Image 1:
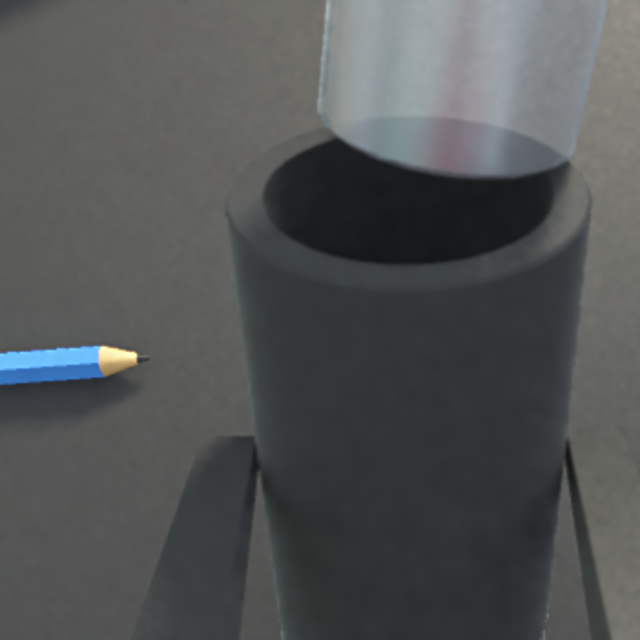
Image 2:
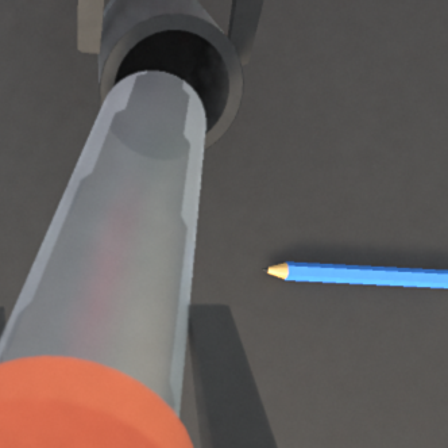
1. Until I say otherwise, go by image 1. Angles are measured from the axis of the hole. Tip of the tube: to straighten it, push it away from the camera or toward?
Away
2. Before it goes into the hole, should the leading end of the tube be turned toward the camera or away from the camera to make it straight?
away
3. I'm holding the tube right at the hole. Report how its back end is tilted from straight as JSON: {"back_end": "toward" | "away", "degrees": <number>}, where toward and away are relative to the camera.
{"back_end": "away", "degrees": 5}
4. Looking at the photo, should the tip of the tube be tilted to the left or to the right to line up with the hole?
To the right.
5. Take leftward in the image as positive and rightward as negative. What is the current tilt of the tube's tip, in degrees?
8°
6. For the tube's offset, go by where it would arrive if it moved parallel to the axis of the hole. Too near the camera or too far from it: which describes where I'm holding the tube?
Too far from it.
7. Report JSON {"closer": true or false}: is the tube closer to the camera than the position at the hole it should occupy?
{"closer": false}
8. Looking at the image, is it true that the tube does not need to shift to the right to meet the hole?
Yes
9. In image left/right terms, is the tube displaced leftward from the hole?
No
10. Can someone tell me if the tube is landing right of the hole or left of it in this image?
It's landing right of it.
